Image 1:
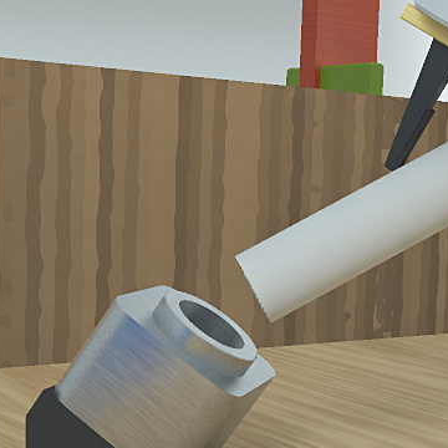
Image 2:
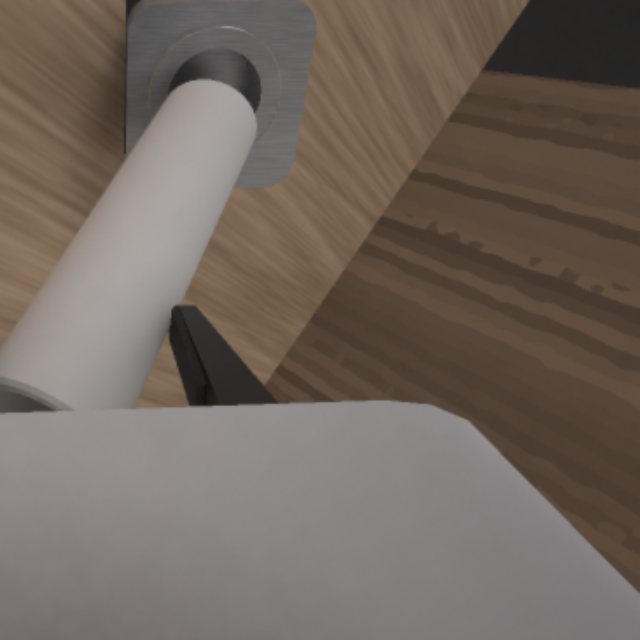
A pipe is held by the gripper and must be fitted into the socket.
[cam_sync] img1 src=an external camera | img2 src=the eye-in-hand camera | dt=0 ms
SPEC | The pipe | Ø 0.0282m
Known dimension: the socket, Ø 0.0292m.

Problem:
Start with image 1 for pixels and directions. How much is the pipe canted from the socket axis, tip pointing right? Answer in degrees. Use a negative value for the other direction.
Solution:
-26
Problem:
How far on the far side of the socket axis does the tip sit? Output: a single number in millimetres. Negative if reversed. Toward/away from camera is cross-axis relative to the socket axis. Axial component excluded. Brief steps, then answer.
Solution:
Image 1: tip at [252, 289], socket at [212, 324]
Image 2: tip at [207, 124], socket at [213, 97]
Let g be the gap along the axis, d the offset away from image 1's camera, and s the offset to the right in image 1
s ≈ 4.9 mm
In image 1 it looks 19.1 mm out along the axis: 0.96 g + 0.29 d = 19.1
In image 2 it looks 5.2 mm out along the axis: 0.26 g + 0.86 d - 0.44 s = 5.2
Solving: g = 19.1 mm, d = 2.8 mm
Answer: 2.8
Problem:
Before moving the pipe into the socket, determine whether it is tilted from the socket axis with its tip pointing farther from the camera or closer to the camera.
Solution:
Closer
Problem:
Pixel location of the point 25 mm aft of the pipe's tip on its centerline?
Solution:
[311, 257]
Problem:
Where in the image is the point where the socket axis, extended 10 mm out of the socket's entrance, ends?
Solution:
[227, 303]
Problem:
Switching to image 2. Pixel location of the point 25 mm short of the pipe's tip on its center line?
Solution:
[178, 176]
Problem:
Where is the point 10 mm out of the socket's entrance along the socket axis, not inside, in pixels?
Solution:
[218, 104]
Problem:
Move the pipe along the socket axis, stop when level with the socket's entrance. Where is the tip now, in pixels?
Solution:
[199, 109]
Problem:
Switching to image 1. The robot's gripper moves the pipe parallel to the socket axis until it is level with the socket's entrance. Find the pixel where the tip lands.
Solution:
[224, 330]
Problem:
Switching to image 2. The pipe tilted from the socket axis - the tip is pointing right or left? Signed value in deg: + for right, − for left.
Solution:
22
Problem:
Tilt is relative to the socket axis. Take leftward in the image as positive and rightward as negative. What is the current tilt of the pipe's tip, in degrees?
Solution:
-22°
